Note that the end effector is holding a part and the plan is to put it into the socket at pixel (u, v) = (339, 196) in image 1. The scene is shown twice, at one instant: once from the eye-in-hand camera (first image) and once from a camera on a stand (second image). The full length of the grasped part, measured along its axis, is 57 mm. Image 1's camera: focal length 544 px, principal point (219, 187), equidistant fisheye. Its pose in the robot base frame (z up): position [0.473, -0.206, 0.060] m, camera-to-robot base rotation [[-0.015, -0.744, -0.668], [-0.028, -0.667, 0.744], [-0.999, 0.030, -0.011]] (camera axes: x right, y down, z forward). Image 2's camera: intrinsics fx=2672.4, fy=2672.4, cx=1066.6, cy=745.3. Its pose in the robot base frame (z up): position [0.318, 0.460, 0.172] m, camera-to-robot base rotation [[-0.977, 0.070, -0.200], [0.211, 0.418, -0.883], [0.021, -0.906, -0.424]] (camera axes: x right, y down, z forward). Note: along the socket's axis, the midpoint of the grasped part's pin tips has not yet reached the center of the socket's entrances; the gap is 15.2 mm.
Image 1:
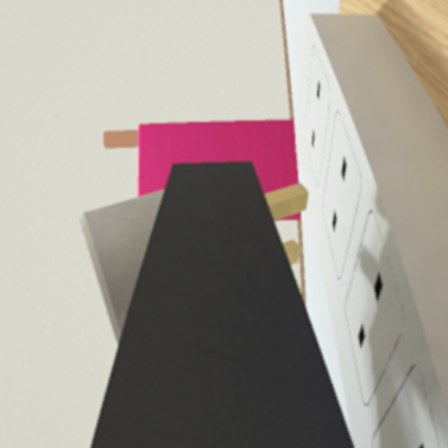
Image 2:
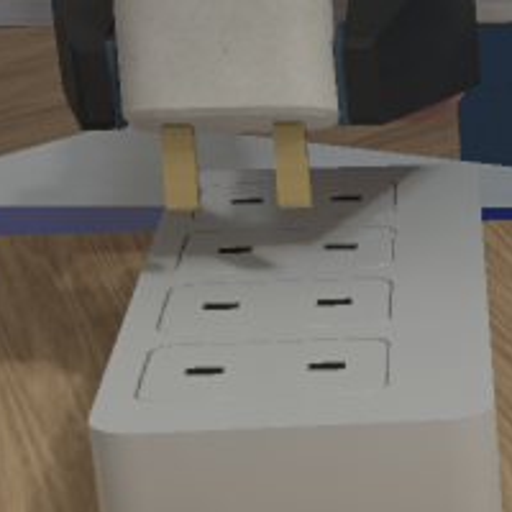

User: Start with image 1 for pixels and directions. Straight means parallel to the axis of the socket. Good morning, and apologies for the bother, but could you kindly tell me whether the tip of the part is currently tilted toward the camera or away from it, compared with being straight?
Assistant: Away
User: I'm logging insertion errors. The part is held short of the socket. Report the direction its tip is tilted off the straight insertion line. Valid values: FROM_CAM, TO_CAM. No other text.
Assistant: FROM_CAM
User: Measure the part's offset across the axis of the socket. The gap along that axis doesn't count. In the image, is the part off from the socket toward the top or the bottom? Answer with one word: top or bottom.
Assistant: bottom
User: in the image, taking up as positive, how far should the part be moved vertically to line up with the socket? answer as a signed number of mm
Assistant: +7.9 mm
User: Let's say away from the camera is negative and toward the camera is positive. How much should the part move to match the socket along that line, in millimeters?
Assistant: -17.9 mm
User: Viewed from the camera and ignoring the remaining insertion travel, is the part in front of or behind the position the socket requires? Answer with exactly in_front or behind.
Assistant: in_front
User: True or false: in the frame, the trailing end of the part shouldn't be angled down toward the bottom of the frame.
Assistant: True
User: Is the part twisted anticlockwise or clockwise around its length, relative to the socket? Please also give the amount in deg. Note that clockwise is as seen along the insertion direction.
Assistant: Clockwise, 2°
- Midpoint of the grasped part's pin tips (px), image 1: (301, 224)
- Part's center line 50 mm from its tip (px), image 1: (124, 281)
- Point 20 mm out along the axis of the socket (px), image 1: (275, 198)
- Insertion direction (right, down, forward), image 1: [1.00, -0.03, 0.01]
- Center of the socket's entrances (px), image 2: (277, 304)
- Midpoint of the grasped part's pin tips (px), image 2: (239, 208)
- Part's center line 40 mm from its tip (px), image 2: (224, 9)
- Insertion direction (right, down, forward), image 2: [-0.02, 0.91, 0.42]
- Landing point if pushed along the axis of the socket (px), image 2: (247, 281)
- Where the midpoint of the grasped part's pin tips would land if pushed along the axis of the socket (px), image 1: (354, 222)
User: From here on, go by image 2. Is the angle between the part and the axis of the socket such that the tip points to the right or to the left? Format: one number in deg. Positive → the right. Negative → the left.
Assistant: -2
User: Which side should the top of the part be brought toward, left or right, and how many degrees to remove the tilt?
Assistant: Left, 2°
